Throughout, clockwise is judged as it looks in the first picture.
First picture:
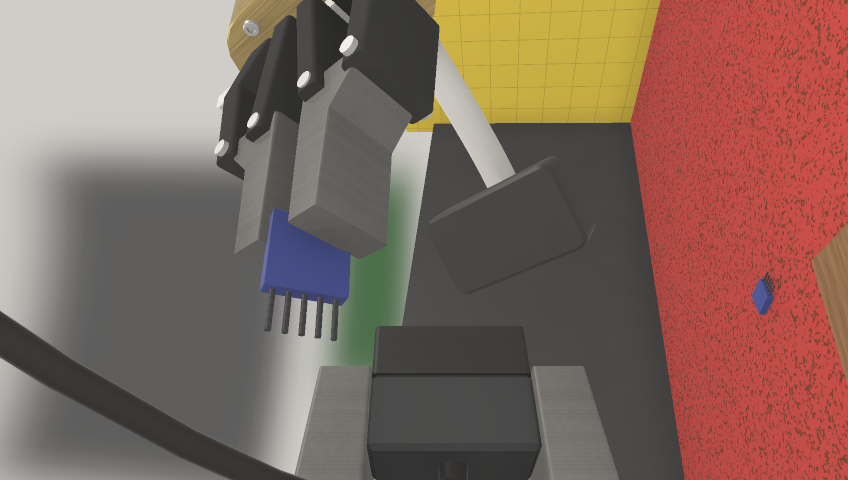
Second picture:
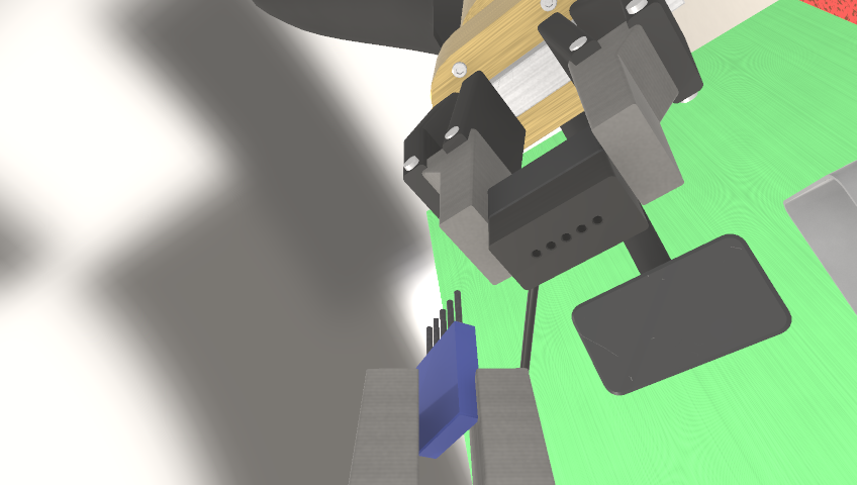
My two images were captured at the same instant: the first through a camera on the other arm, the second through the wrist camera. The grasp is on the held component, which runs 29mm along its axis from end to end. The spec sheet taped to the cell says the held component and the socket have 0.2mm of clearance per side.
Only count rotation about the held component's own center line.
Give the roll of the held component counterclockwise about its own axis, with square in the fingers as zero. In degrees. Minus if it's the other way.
23.9
